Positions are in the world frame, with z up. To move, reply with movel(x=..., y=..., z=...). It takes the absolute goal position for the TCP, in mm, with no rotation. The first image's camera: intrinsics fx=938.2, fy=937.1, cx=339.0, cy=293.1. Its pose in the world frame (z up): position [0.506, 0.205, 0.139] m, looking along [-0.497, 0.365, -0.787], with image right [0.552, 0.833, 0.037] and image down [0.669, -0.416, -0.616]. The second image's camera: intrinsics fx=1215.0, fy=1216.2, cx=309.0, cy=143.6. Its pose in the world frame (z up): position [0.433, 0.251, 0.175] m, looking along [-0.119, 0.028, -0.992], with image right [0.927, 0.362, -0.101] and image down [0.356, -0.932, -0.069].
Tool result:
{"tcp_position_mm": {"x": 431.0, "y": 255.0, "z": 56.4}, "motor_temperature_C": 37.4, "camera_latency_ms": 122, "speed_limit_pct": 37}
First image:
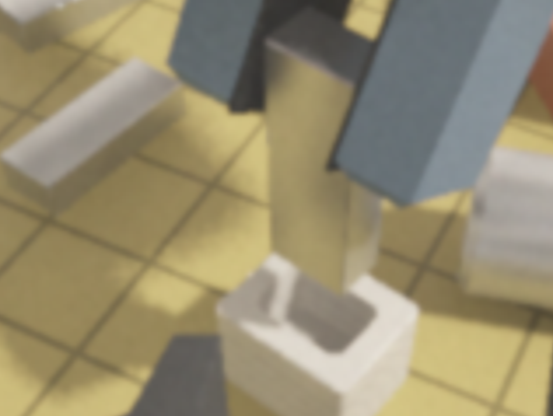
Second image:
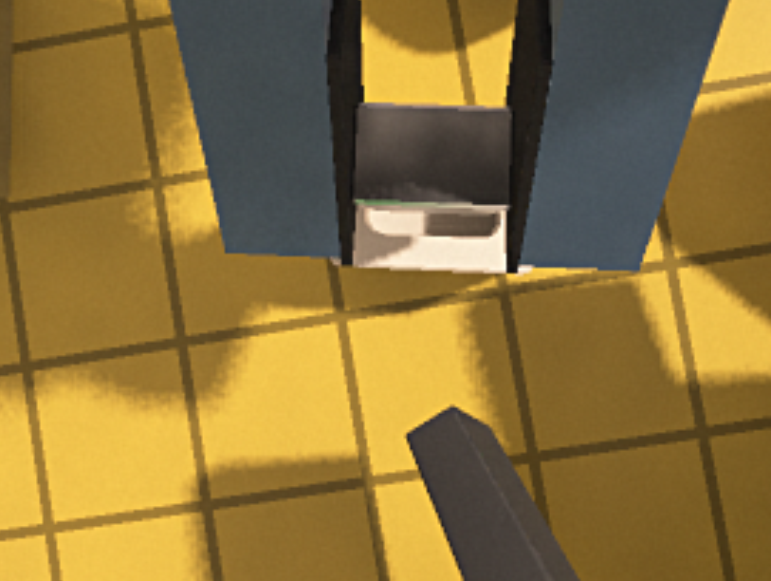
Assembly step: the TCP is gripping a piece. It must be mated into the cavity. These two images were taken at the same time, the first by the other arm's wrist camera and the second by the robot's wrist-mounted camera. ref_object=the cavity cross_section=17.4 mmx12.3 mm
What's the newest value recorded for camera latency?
122 ms

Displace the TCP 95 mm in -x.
movel(x=336.0, y=255.0, z=56.4)

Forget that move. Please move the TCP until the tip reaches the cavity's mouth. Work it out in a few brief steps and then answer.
Now at {"x": 431.0, "y": 255.0, "z": 56.4}
Move by {"x": 0.5, "y": -1.0, "z": -11.3}
x: 431.0 + 0.5 = 431.5
y: 255.0 - 1.0 = 254.0
z: 56.4 - 11.3 = 45.1
So: movel(x=431.5, y=254.0, z=45.1)
